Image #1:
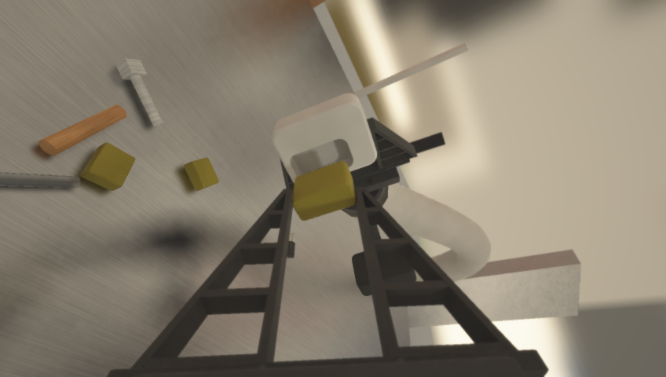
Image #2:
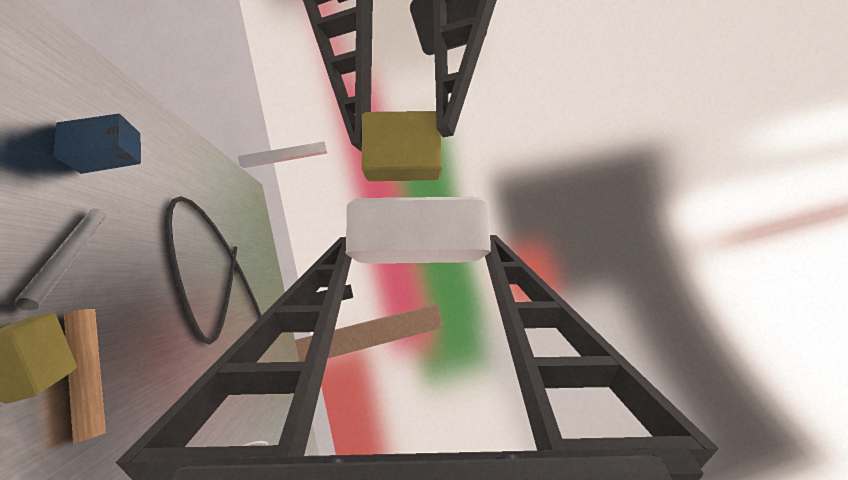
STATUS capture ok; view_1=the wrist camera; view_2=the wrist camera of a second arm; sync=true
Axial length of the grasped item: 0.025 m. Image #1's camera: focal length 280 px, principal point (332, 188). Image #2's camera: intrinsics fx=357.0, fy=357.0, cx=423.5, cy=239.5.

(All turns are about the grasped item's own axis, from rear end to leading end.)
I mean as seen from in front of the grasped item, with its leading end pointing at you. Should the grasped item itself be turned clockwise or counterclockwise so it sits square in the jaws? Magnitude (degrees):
counterclockwise, 20 deg
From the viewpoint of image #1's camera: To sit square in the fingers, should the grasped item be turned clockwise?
yes
